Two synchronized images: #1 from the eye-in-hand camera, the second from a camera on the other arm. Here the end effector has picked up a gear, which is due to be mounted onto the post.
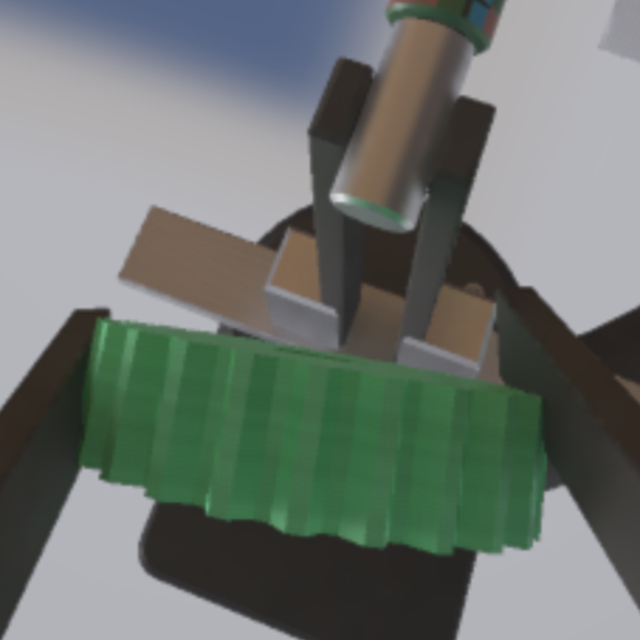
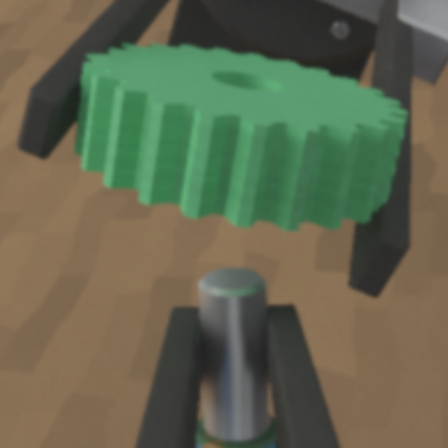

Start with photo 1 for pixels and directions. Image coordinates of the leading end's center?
(321, 356)

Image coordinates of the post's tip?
(369, 217)

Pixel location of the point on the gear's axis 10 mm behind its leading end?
(306, 452)

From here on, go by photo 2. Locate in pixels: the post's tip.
(232, 278)

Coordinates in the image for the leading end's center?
(232, 164)

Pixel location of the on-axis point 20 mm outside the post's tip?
(228, 152)

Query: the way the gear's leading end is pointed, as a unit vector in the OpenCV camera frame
[-0.17, 0.95, 0.25]

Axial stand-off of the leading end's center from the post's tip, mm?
17 mm

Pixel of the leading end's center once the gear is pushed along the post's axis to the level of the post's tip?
(235, 268)

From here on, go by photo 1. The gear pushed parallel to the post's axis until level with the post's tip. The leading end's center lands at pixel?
(373, 211)

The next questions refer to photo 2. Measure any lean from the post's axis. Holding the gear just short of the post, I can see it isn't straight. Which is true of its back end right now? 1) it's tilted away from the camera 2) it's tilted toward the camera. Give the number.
2

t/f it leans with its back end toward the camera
true

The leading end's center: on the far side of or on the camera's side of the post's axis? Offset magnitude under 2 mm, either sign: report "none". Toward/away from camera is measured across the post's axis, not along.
far side

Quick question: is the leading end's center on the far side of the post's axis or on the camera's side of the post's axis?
far side
